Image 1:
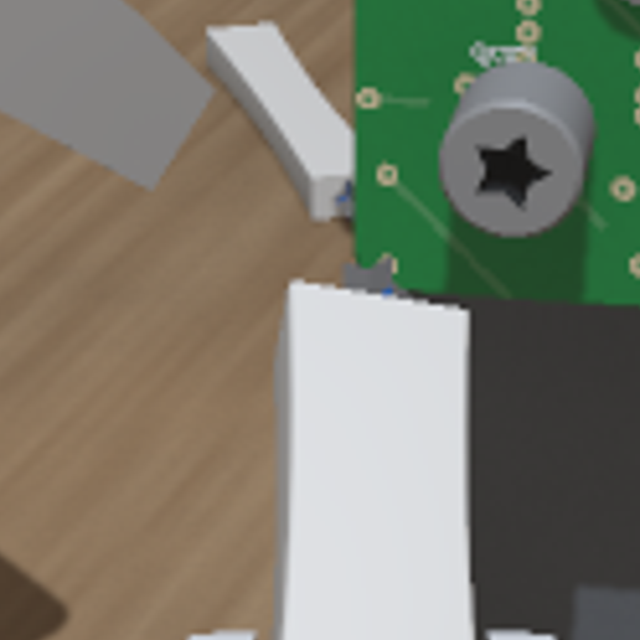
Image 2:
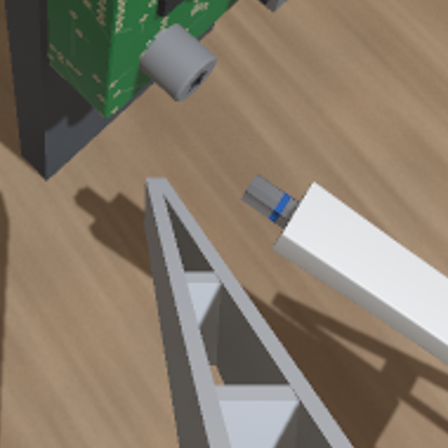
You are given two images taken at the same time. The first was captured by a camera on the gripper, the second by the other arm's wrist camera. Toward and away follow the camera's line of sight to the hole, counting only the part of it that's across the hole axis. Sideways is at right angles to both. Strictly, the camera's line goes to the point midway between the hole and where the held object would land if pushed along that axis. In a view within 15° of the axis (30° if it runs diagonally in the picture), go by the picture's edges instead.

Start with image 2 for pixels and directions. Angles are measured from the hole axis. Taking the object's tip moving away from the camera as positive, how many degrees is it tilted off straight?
-4°
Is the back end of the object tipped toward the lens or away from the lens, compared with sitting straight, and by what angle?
Away from the lens, 4°
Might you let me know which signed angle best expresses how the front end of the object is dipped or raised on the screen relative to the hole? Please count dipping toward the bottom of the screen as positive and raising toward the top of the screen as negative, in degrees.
+9°
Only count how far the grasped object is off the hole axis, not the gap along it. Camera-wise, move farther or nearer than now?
Farther
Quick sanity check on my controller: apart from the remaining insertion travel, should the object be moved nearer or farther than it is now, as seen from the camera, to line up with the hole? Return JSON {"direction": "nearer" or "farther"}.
{"direction": "farther"}
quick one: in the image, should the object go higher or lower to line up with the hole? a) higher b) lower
a
